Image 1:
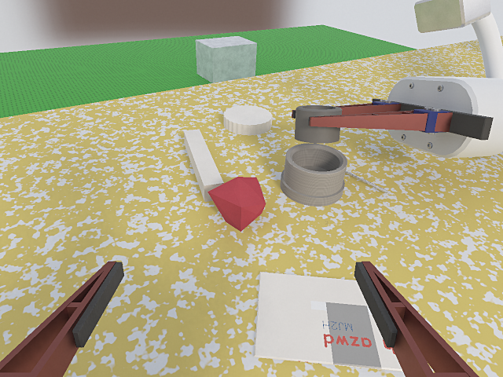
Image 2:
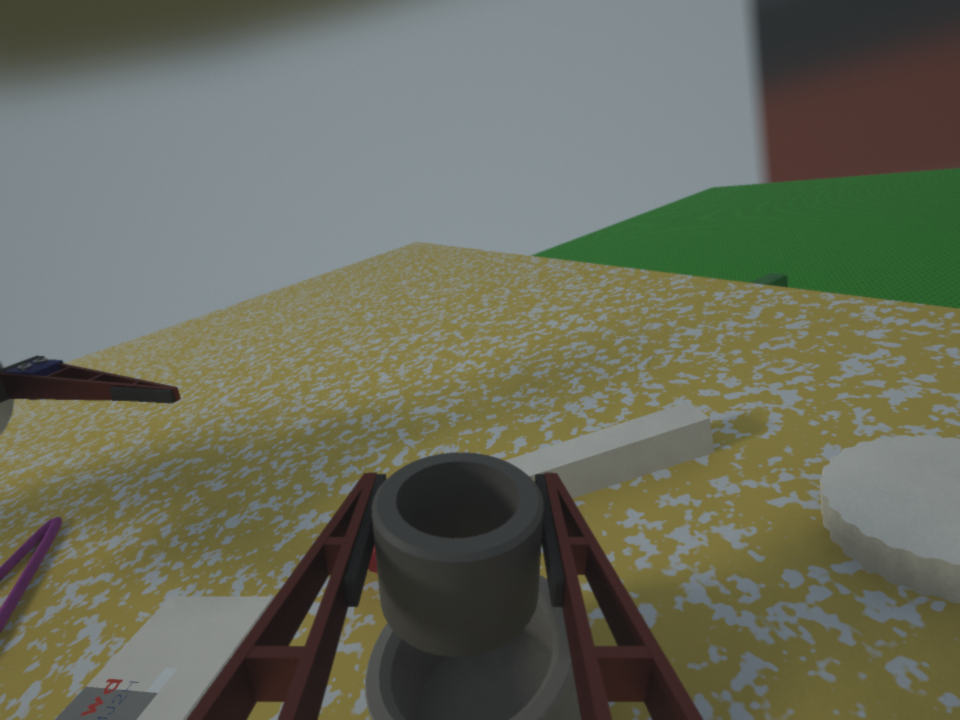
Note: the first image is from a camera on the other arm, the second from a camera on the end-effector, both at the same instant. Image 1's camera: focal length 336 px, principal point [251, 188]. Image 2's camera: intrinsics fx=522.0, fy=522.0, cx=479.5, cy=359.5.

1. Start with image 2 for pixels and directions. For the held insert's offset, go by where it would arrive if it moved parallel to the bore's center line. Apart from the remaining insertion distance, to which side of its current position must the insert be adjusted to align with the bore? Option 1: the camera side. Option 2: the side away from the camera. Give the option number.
1

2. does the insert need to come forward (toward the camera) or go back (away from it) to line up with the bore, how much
forward, 0.6 mm

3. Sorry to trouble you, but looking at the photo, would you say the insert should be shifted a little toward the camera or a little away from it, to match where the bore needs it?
toward

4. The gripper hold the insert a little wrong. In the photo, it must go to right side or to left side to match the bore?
Left side

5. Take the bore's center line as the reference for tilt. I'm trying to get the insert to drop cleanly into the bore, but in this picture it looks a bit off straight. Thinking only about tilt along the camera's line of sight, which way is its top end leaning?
Toward the camera

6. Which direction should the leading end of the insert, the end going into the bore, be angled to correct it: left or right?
right

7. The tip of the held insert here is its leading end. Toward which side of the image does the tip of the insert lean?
Left

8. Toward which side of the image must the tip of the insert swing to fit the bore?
Right
